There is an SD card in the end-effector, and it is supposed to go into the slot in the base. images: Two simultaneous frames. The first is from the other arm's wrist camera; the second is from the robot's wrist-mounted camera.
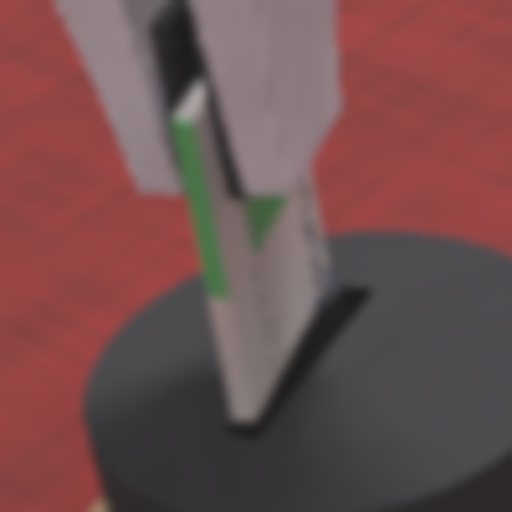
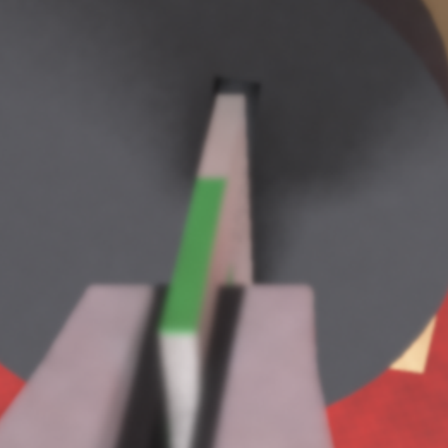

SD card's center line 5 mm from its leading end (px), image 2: (231, 255)
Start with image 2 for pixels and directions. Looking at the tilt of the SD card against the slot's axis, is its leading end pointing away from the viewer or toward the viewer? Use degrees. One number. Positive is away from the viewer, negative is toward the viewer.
0
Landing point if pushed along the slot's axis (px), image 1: (286, 356)
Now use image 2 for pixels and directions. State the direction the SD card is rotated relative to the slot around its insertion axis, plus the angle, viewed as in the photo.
counterclockwise, 10°
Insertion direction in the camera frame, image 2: [0.00, -0.42, 0.91]
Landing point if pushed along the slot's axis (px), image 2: (238, 215)
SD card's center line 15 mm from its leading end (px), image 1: (258, 215)
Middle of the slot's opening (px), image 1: (302, 358)
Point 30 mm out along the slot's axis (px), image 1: (248, 86)
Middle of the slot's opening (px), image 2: (218, 214)
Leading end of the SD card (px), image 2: (237, 222)
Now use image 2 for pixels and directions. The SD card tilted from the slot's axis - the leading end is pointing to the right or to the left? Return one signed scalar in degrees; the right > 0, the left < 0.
0
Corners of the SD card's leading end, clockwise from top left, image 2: (218, 94), (244, 94), (254, 339), (230, 339)
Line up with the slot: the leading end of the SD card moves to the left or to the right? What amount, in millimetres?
Left, 2 mm
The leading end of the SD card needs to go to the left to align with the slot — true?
Yes
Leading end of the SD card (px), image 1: (284, 347)
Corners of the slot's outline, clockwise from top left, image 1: (342, 284), (376, 289), (257, 439), (221, 433)
